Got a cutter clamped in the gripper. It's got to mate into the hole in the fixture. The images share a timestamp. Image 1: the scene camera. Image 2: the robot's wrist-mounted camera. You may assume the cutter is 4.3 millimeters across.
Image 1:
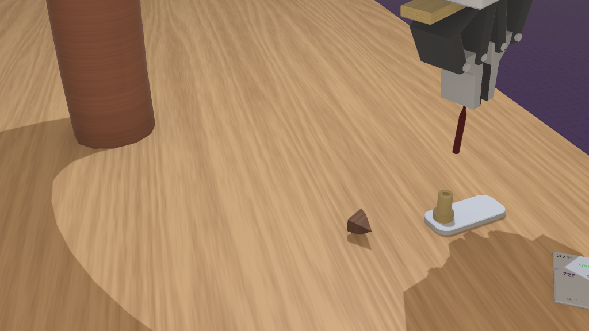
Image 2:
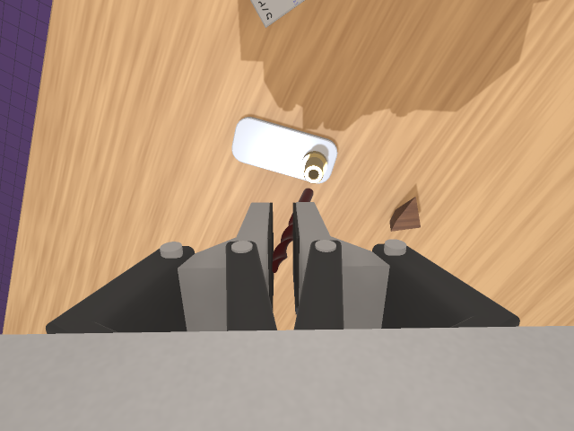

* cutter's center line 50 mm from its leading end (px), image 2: [278, 258]
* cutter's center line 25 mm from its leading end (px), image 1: [463, 115]
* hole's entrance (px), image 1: [445, 193]
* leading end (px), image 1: [455, 152]
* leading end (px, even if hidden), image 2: [308, 192]
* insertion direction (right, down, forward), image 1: [0.03, 0.86, 0.51]
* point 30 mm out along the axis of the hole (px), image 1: [451, 153]

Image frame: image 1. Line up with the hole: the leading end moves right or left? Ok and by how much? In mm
left, 2.6 mm

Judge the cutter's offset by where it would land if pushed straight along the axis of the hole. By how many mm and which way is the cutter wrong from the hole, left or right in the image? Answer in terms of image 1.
2.6 mm right

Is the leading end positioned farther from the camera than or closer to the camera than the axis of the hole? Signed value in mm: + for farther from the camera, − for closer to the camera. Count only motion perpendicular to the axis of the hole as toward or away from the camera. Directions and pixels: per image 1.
-0.2
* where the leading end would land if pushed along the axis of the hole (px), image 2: [311, 169]
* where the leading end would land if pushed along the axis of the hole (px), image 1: [450, 194]
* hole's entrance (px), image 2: [313, 174]
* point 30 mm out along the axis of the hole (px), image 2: [311, 197]

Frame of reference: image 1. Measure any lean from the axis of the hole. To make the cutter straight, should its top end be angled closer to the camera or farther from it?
It should be angled closer to the camera.

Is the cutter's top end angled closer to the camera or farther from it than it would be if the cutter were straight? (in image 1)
It's angled farther from the camera.
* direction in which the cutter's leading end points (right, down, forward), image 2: [0.22, -0.43, 0.88]
